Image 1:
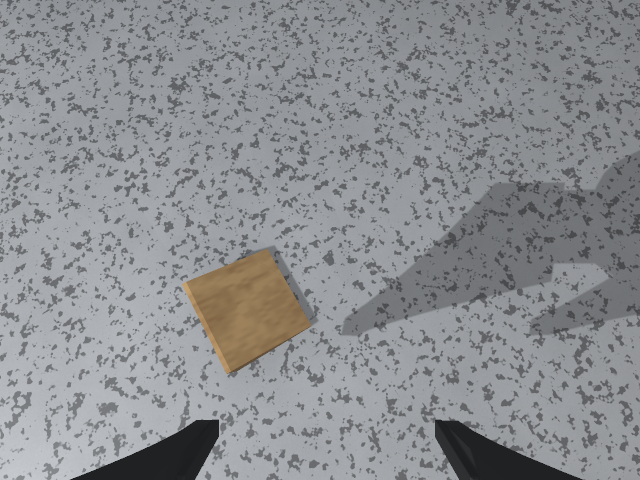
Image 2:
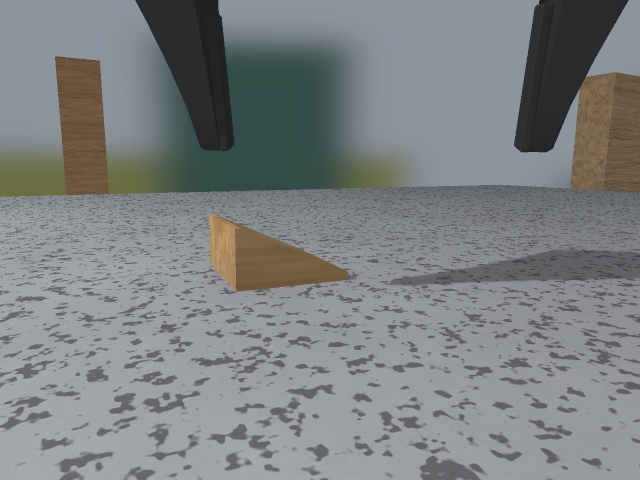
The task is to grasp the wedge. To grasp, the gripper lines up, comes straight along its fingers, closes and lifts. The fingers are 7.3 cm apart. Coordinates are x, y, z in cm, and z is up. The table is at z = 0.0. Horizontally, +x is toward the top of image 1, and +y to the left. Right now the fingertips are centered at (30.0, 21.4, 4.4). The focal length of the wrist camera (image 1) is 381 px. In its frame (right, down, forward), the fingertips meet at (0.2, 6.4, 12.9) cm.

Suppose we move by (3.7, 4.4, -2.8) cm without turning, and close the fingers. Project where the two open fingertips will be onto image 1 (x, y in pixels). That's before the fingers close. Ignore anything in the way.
(144, 321) and (309, 321)

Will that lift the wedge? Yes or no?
No

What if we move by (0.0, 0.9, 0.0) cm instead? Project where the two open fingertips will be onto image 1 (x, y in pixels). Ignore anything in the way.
(191, 427) and (406, 428)

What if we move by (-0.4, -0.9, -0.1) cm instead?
(244, 441) and (459, 441)

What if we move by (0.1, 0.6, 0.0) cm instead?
(201, 424) and (416, 424)

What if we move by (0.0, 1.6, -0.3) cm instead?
(175, 425) and (384, 426)
